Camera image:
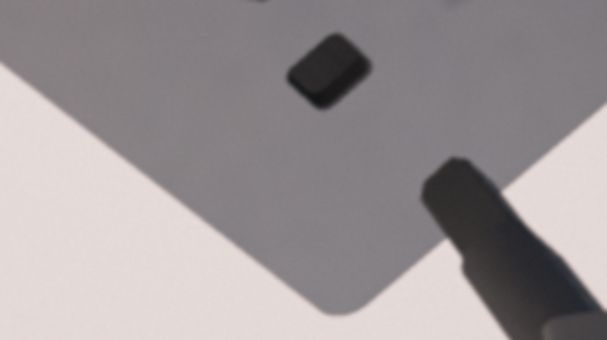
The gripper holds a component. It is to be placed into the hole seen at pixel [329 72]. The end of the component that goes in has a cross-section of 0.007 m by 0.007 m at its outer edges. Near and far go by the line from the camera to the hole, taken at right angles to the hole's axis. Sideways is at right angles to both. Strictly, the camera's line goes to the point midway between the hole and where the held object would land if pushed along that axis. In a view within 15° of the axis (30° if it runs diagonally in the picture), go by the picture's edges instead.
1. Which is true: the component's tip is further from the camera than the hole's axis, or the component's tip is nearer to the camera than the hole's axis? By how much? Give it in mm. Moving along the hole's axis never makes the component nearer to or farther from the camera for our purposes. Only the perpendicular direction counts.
Further, 8.7 mm

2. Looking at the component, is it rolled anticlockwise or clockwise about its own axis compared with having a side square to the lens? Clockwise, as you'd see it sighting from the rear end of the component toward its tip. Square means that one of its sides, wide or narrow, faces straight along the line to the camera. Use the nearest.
Anticlockwise

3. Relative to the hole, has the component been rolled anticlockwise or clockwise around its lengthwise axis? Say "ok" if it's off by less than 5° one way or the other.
ok

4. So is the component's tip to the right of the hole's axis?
Yes

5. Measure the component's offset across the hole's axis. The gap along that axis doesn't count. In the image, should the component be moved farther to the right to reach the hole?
No

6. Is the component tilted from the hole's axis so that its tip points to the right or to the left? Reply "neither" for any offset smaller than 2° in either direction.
Left

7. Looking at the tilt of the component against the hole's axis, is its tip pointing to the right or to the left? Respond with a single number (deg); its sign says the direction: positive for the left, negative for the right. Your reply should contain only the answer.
+3

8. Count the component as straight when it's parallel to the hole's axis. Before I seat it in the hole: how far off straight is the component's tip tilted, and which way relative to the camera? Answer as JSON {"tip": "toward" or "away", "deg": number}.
{"tip": "toward", "deg": 2}

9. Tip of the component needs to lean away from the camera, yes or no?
Yes
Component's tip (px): (447, 179)
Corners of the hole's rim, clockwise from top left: (284, 76), (336, 31), (374, 68), (323, 112)
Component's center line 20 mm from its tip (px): (542, 304)
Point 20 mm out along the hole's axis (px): (396, 178)
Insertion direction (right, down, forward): [-0.29, -0.45, 0.84]
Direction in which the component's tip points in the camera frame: [-0.34, -0.46, 0.82]
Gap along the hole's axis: 15.8 mm
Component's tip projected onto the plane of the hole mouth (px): (393, 97)
